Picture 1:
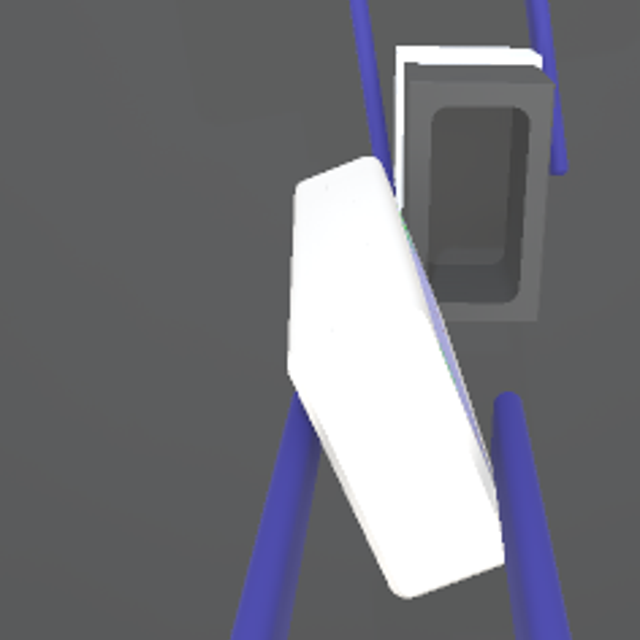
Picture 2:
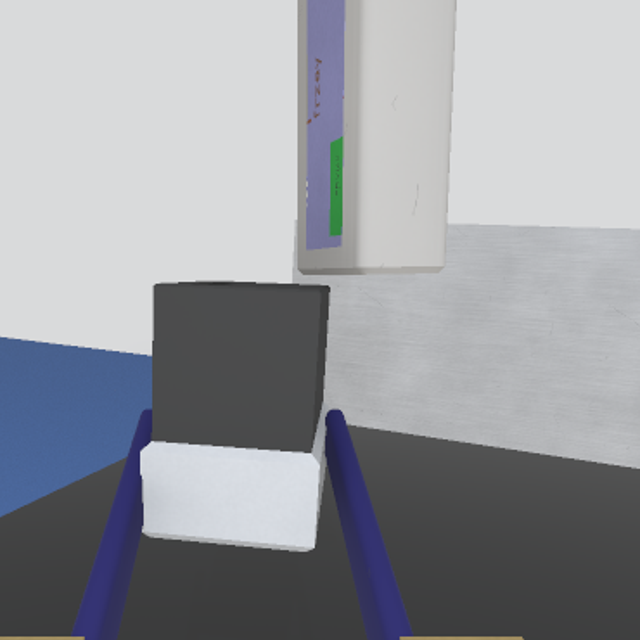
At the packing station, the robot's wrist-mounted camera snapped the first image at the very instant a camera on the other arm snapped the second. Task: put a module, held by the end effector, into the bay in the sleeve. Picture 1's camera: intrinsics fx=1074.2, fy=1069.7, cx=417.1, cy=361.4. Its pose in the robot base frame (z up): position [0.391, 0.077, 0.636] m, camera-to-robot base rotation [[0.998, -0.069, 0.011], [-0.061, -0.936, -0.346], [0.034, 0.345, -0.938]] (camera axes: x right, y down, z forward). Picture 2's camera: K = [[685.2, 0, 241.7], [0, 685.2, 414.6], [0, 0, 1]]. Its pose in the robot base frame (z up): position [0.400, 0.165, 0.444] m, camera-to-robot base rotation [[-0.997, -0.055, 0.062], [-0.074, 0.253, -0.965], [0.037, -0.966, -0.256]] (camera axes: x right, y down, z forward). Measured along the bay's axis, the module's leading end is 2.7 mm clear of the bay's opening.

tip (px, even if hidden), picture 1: (370, 256)
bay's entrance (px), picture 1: (476, 208)
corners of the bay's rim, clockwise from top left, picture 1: (431, 105), (531, 107), (518, 303), (426, 302)
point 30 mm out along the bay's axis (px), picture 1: (493, 255)
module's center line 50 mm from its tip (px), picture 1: (388, 356)
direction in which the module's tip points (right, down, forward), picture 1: [-0.09, -0.39, 0.92]
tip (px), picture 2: (363, 274)
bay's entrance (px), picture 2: (255, 284)
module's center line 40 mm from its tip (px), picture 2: (367, 54)
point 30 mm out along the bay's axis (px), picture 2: (262, 116)
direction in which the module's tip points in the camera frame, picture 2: [0.02, 0.98, 0.20]
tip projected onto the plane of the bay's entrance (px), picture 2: (362, 287)
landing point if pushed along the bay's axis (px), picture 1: (370, 252)
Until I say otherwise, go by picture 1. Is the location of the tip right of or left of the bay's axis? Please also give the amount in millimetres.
left, 21.5 mm
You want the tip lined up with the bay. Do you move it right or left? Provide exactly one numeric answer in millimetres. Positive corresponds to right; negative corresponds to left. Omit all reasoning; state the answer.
21.5
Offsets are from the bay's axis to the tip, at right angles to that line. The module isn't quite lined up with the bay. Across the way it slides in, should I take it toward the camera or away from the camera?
toward
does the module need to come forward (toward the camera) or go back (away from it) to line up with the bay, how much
forward, 5.1 mm
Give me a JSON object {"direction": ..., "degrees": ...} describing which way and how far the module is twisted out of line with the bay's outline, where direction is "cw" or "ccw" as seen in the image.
{"direction": "ccw", "degrees": 22}
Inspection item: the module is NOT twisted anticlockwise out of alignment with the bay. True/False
False
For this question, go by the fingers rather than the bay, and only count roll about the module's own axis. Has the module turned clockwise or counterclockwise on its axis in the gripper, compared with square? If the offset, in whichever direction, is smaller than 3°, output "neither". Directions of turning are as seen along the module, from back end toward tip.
counterclockwise
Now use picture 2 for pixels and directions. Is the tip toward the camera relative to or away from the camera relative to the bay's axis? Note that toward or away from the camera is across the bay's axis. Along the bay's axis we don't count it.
away
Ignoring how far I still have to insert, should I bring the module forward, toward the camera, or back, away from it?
I should bring it forward.
